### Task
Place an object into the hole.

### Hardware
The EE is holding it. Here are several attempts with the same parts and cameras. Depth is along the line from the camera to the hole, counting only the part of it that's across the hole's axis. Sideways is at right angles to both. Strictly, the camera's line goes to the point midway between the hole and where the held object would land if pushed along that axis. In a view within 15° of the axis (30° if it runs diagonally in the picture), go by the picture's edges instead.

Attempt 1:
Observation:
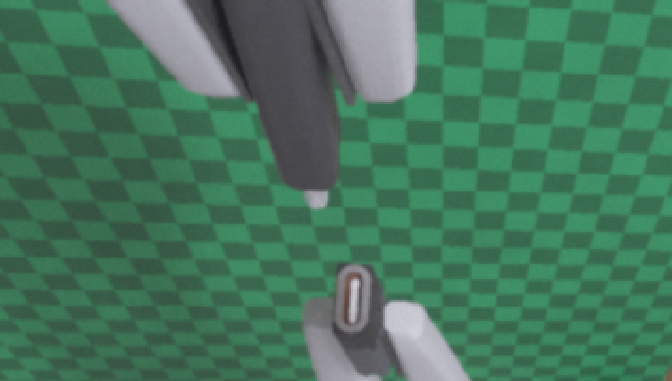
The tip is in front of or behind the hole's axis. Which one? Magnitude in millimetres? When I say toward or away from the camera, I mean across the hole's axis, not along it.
5 mm behind

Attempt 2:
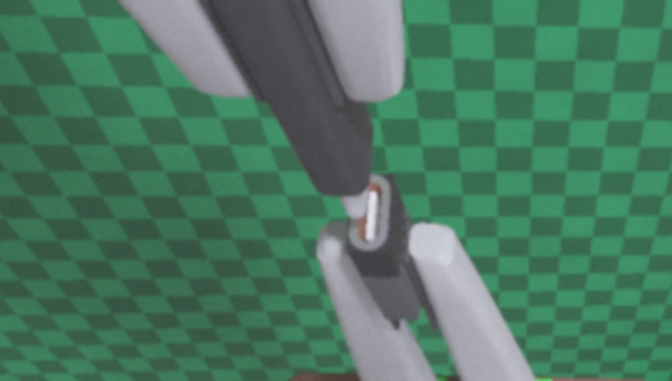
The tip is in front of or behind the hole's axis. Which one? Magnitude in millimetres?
0 mm

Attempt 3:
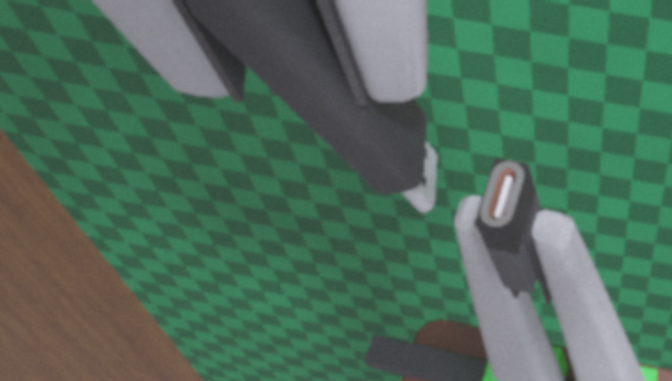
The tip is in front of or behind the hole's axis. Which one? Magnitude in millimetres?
7 mm in front

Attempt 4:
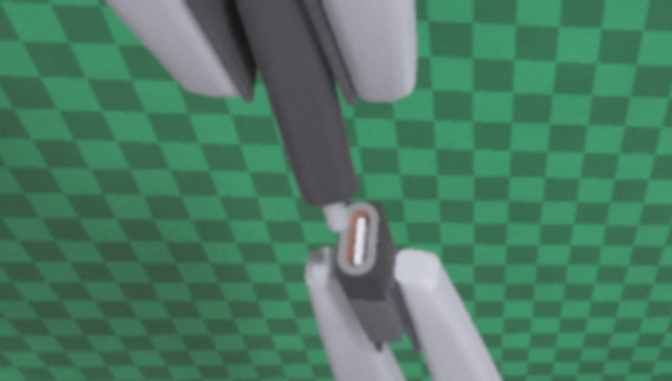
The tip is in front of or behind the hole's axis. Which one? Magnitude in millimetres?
1 mm in front

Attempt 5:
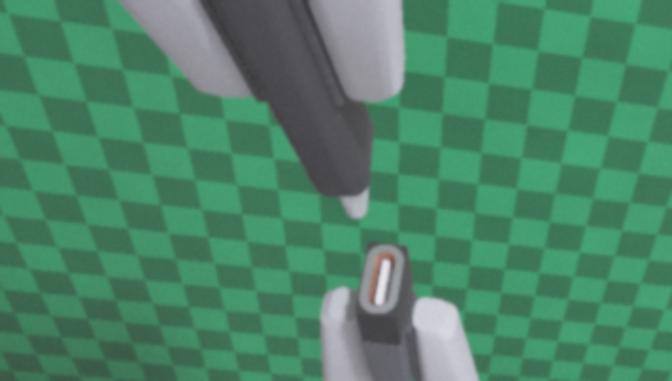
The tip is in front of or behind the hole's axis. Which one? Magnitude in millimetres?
6 mm behind

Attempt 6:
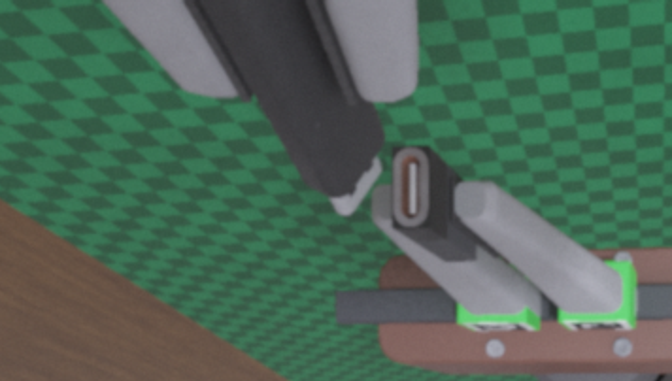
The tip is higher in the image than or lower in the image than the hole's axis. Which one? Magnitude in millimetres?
3 mm lower

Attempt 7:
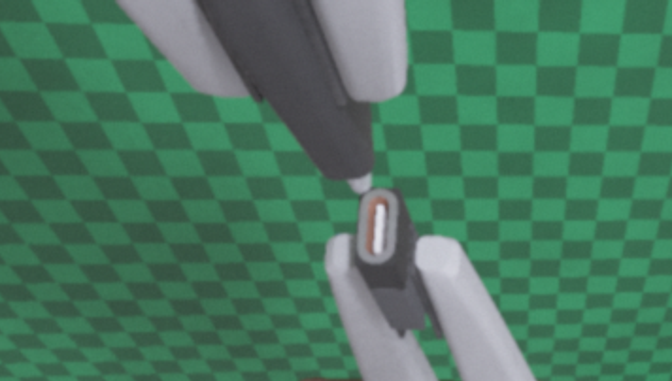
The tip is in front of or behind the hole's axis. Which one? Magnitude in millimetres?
4 mm behind

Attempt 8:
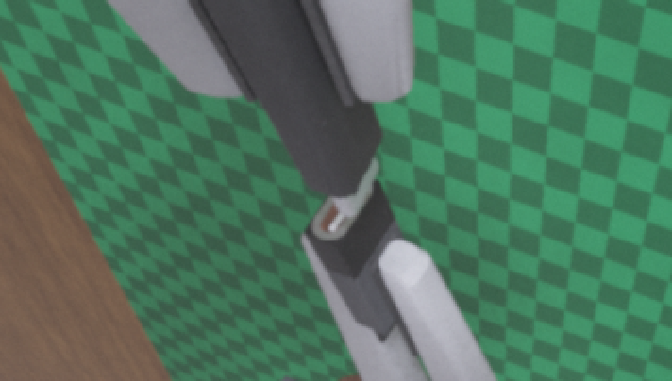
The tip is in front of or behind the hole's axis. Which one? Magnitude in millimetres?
4 mm in front
